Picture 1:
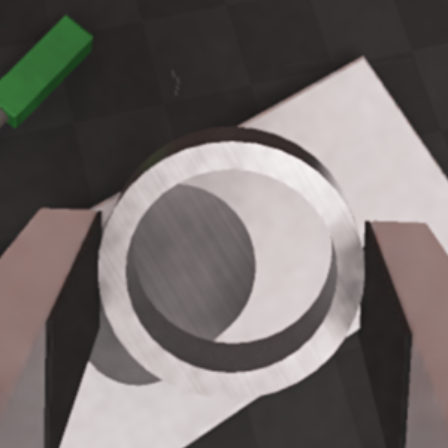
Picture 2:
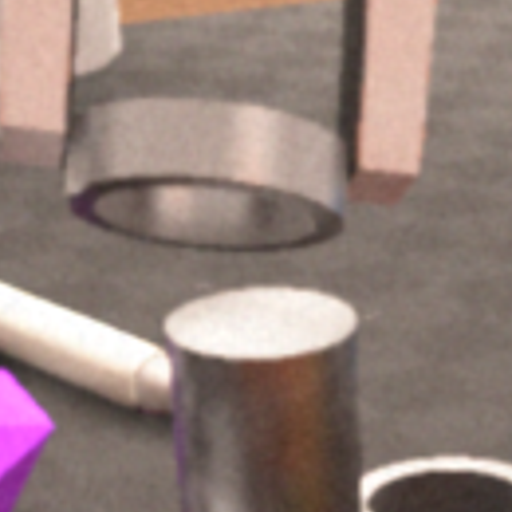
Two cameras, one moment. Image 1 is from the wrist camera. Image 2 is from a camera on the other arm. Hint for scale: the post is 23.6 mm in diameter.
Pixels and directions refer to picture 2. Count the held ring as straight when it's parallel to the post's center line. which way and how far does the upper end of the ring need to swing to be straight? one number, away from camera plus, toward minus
-32°
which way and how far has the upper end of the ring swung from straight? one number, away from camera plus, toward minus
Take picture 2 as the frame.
+32°
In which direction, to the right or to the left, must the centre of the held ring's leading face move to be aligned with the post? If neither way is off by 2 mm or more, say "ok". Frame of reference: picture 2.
Right
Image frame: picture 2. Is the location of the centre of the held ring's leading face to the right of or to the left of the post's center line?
Left
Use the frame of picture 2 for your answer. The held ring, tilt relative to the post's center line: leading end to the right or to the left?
Left
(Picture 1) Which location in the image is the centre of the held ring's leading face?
x=232, y=248
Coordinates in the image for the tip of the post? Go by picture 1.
x=175, y=263
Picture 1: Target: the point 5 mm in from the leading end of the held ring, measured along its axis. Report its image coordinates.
x=231, y=261
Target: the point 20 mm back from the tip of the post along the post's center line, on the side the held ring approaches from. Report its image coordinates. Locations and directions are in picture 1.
x=196, y=231
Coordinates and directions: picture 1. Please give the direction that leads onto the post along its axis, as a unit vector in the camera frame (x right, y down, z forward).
[-0.20, 0.40, 0.90]
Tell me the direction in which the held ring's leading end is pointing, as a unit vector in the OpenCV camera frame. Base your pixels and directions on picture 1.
[-0.01, -0.13, 0.99]
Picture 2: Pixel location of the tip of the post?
x=261, y=321
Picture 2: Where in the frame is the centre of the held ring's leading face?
x=205, y=217
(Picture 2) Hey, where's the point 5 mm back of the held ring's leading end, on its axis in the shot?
x=208, y=176
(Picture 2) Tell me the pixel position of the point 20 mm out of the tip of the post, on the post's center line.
x=251, y=161
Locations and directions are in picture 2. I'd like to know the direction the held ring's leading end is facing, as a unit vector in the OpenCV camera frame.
[-0.05, 1.00, -0.04]
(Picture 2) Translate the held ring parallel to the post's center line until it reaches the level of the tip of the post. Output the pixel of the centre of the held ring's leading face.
x=213, y=324
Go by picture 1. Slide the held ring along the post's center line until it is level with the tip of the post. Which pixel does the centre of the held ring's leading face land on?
x=215, y=268
